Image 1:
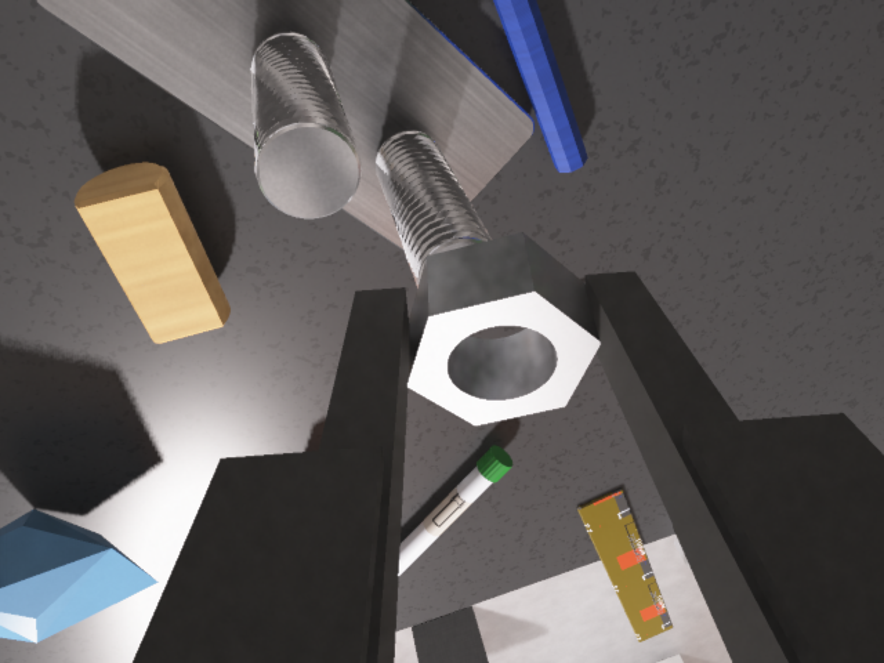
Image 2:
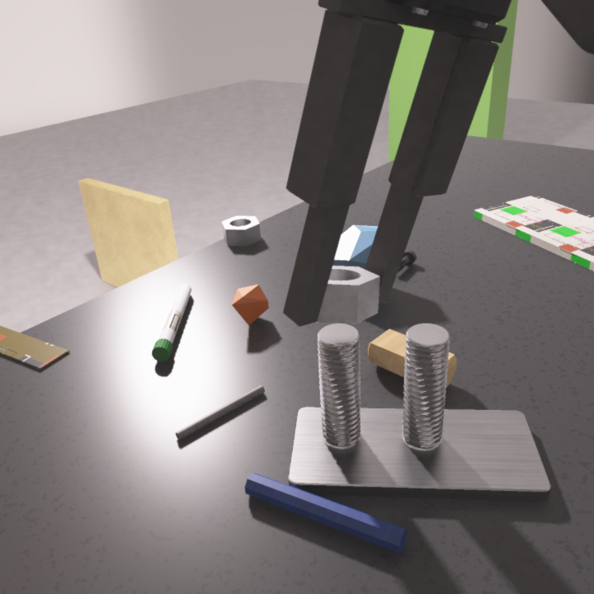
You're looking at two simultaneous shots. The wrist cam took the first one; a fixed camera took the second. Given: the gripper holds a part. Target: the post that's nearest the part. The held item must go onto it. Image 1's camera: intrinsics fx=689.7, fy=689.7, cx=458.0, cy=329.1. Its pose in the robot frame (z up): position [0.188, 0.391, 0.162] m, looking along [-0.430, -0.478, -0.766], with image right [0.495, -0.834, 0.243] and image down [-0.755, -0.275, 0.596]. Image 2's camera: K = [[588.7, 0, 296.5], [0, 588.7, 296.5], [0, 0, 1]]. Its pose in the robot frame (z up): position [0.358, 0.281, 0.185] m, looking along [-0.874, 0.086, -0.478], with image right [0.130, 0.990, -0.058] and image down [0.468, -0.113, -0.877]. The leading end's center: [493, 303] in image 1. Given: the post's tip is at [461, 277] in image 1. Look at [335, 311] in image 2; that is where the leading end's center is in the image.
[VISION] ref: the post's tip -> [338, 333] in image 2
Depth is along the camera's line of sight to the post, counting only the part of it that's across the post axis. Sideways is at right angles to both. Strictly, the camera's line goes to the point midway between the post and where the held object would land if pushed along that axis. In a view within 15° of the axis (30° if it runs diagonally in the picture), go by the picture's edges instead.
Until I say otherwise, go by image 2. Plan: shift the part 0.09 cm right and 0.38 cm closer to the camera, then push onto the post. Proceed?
No. That move goes the wrong way. Swing the part's back end 4 degrees left and 12 degrees closer to the camera, pivoting on its leading end. Shift the part 0.09 cm right and 0.38 cm farther from the camera. Then push it straight on.
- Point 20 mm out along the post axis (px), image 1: [486, 332]
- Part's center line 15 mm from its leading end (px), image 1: [501, 357]
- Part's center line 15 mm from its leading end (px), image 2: [337, 279]
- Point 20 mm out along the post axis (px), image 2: [337, 295]
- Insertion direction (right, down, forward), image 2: [0.06, 0.88, 0.48]
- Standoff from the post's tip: 1.40 cm
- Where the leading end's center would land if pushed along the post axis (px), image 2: [336, 338]
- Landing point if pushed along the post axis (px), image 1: [475, 267]
